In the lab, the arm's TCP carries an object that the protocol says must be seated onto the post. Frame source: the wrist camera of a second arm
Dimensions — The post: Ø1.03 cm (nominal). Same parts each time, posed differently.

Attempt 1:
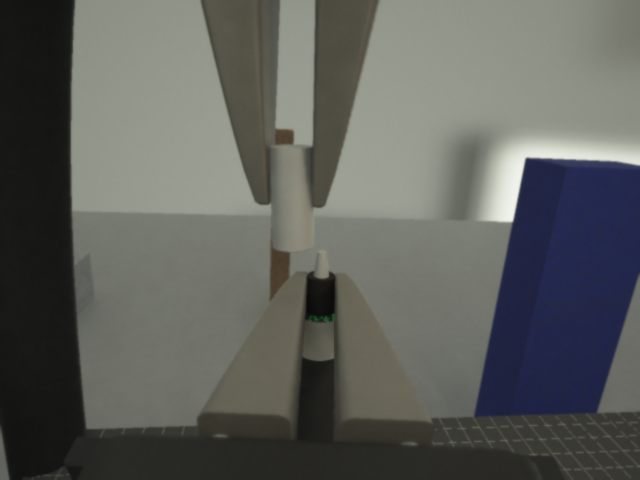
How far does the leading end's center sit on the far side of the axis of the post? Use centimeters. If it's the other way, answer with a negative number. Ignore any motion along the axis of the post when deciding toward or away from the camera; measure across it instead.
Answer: -0.03
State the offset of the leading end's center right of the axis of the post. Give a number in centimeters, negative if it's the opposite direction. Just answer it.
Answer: -0.94

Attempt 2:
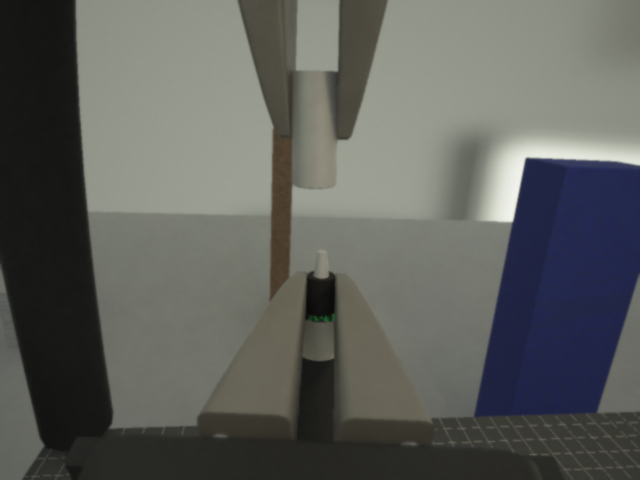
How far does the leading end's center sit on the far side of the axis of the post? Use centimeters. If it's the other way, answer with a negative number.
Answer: -0.36
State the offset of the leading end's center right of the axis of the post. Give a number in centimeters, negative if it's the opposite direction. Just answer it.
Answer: -0.32

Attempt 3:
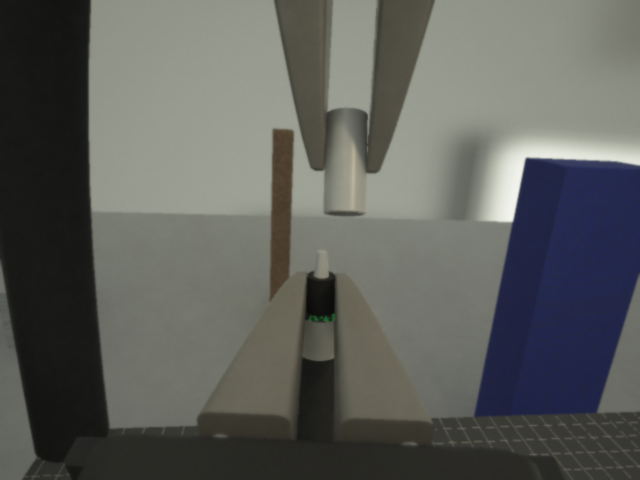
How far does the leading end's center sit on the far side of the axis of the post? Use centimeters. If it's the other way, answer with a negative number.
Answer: -0.07
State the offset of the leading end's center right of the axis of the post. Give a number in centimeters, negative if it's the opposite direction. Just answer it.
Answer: 0.65

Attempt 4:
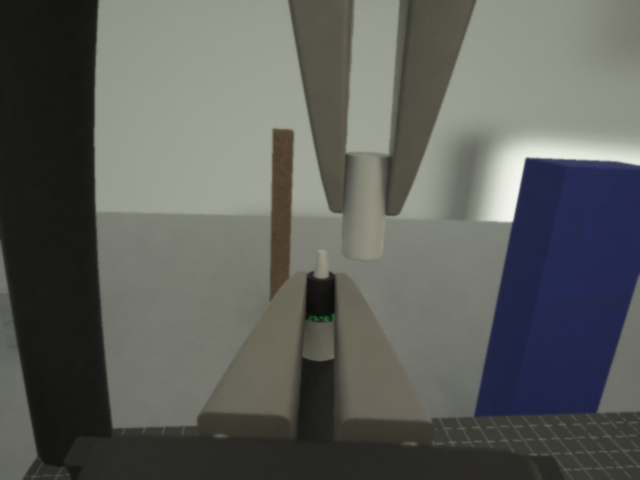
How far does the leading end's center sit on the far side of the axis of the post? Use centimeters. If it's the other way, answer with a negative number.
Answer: -0.05
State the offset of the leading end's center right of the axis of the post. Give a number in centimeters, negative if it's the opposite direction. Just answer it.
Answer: 1.26

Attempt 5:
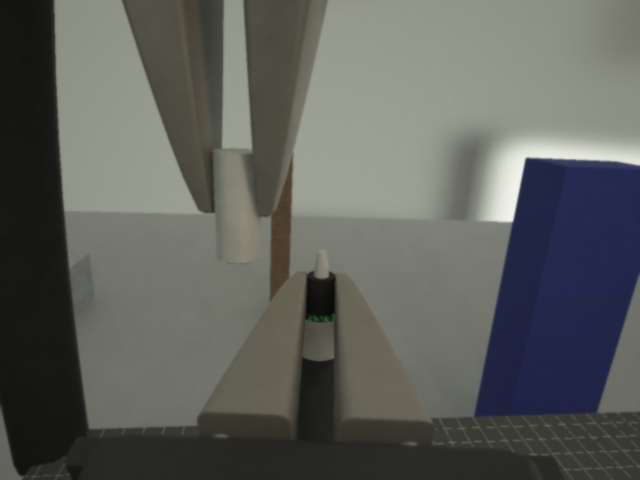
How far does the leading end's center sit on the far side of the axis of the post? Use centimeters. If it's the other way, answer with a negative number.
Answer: -0.69
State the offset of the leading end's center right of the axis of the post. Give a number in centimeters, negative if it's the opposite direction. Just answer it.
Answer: -2.60
